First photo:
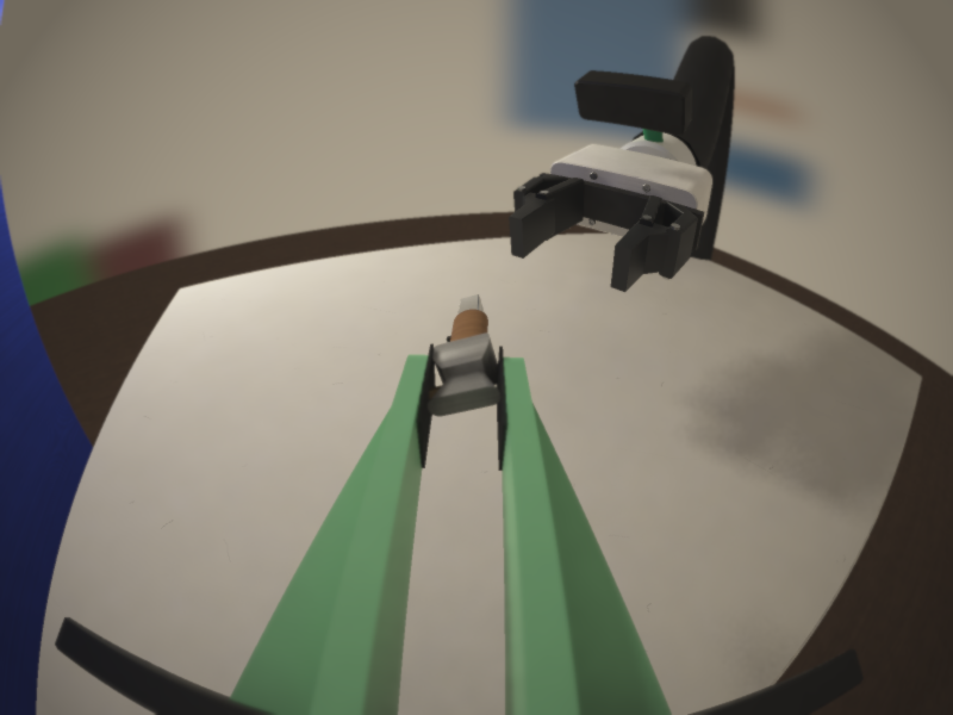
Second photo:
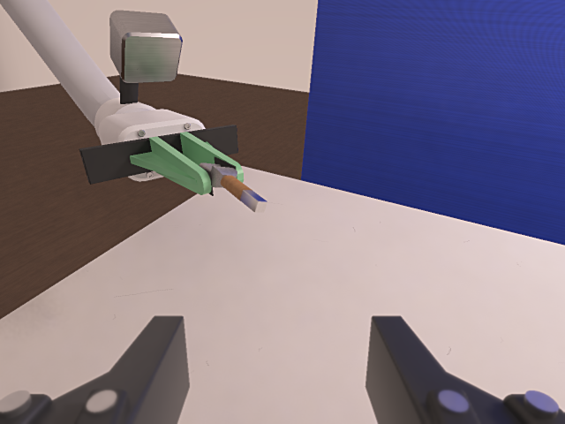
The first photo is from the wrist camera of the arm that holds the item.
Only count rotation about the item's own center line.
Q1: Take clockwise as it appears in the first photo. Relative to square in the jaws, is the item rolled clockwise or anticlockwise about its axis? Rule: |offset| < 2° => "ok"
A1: anticlockwise

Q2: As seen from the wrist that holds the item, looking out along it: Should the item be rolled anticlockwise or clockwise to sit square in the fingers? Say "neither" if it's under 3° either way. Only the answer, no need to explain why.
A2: clockwise

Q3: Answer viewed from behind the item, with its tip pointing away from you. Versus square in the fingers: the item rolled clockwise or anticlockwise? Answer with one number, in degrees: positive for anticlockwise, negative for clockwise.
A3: +17
